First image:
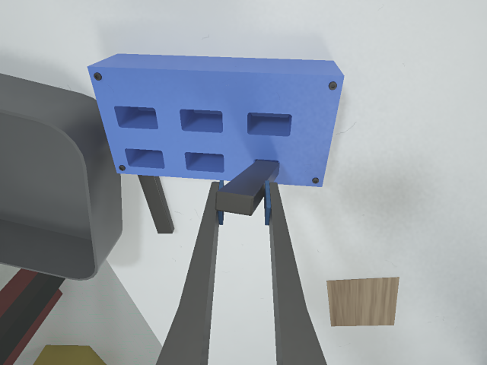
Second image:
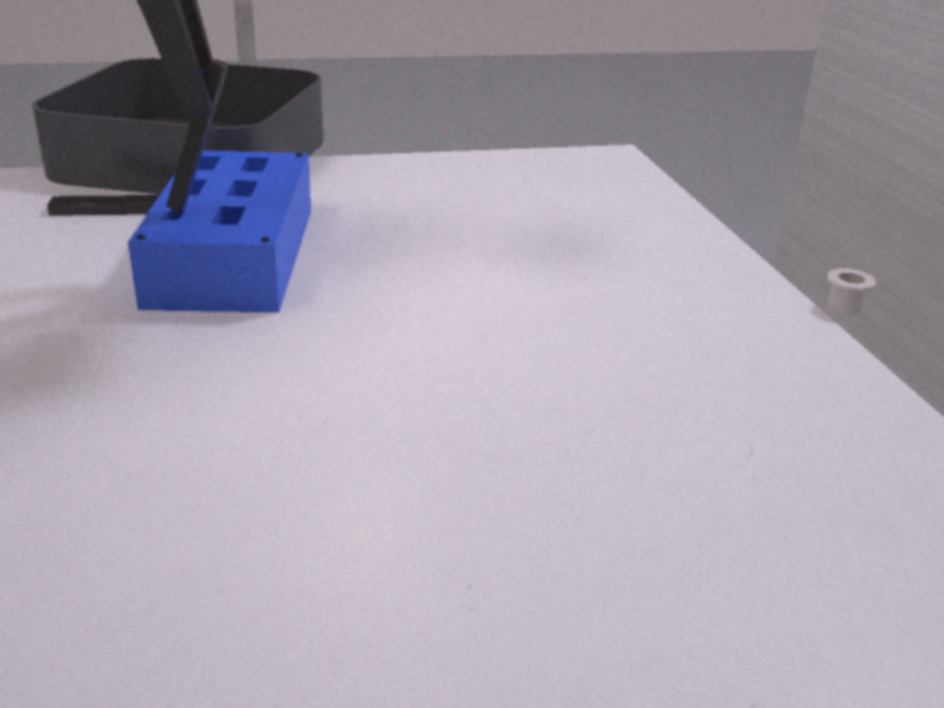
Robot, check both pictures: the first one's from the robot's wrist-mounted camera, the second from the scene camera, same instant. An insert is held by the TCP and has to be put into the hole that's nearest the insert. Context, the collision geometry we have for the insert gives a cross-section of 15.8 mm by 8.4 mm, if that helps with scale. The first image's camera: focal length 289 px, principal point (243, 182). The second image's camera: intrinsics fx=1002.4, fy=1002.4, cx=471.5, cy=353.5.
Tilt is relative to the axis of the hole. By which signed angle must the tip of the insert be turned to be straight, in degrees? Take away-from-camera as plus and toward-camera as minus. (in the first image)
-20°
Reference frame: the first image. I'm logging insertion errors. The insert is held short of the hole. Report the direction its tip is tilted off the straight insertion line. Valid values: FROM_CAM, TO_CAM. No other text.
FROM_CAM
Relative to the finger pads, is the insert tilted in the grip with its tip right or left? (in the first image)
Right
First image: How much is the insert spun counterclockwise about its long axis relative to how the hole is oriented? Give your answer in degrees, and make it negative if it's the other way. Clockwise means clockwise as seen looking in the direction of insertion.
0
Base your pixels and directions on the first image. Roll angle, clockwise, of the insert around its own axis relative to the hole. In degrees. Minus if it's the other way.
0
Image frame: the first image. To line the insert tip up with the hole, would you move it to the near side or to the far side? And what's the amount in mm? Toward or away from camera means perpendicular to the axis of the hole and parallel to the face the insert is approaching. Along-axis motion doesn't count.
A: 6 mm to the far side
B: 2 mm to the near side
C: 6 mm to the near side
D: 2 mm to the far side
D
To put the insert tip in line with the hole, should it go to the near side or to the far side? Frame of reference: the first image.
Far side
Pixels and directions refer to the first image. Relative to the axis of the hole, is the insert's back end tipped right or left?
Left
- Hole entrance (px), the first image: (266, 166)
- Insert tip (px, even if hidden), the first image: (267, 167)
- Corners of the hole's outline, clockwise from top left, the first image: (254, 160), (278, 161), (277, 172), (254, 170)
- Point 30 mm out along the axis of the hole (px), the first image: (264, 192)
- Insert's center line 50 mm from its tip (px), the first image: (251, 184)
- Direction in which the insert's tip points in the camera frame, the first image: [0.25, -0.23, 0.94]
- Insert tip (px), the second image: (175, 206)
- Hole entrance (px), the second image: (173, 214)
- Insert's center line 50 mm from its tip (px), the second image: (201, 120)
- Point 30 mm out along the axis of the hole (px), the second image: (167, 161)
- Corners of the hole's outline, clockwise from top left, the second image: (168, 208), (184, 208), (178, 219), (161, 219)
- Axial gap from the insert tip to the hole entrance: 5 mm
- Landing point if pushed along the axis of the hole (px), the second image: (176, 214)
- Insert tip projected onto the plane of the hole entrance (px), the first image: (267, 163)
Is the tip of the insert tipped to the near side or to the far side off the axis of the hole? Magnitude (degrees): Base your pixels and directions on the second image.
Near side, 3 deg
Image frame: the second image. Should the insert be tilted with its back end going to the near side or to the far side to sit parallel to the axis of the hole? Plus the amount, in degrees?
Near side, 3 deg
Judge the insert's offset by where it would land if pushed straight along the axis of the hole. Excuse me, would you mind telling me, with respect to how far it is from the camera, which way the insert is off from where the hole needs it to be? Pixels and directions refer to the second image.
Too near the camera
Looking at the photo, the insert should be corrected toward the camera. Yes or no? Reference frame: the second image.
No
